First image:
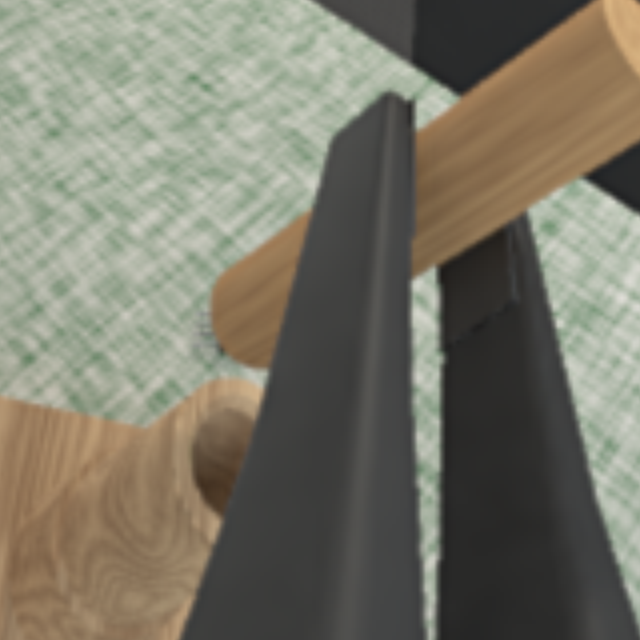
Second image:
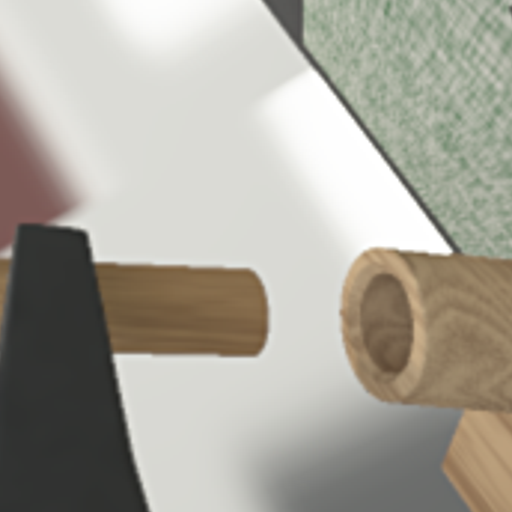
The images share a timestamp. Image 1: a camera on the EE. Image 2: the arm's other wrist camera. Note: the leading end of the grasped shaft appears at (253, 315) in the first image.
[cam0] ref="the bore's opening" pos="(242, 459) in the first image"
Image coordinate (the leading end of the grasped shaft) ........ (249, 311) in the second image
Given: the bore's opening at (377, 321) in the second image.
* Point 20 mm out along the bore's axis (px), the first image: (304, 416)
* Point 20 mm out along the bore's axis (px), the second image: (288, 313)
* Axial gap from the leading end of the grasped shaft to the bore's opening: 20.4 mm
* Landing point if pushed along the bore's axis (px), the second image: (329, 319)
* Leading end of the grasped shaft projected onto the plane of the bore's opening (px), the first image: (194, 361)

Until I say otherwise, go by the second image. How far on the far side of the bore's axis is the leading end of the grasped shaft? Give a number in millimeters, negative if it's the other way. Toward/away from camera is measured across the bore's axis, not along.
20.9

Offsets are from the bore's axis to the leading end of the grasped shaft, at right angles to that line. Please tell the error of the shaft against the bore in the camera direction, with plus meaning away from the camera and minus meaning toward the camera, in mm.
+20.9 mm

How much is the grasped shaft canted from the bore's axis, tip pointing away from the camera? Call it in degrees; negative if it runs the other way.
3

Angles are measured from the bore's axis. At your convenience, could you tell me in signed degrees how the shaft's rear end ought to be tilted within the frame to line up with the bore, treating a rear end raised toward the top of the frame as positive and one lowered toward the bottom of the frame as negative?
+3°

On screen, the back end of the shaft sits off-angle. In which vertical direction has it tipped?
Down

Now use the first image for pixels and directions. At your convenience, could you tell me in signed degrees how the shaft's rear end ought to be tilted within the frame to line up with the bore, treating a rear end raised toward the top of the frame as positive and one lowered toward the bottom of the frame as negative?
+3°

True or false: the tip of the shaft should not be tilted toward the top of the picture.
True
